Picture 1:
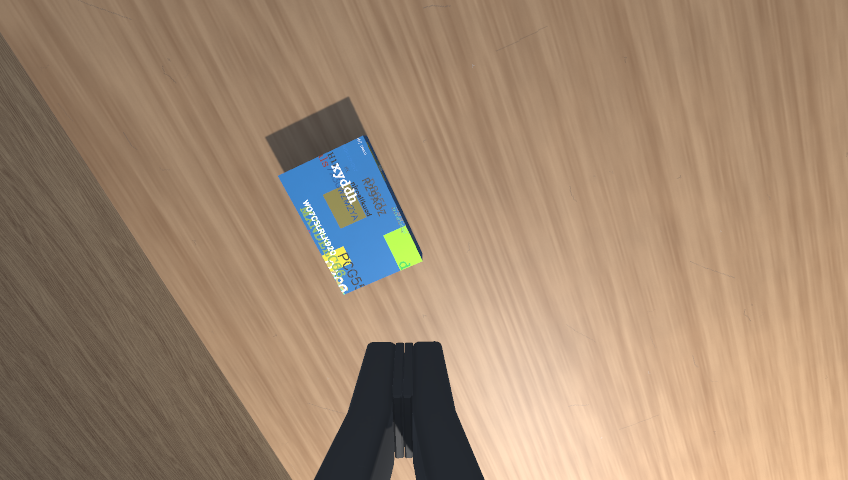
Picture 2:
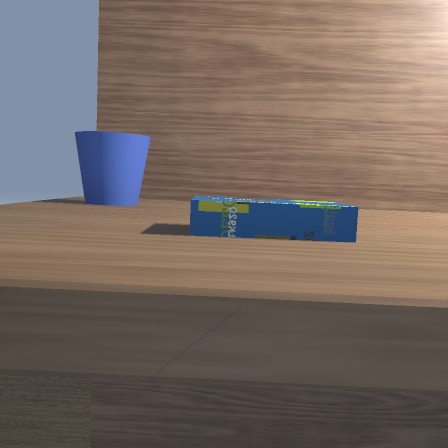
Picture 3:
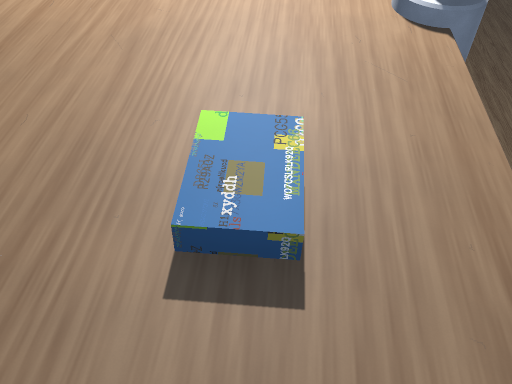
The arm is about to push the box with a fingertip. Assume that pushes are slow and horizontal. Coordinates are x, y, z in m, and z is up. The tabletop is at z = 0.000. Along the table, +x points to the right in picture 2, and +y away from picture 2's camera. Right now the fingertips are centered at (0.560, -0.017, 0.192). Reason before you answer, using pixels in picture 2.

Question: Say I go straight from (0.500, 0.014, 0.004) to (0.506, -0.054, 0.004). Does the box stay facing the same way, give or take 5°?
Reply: Center of mass: (268, 216)
Path: (213, 216) to (220, 224)
Looking along the push, its line passes 0.031 m right of the center of mass.
Pushing on the right turns it counterclockwise.
Answer: No
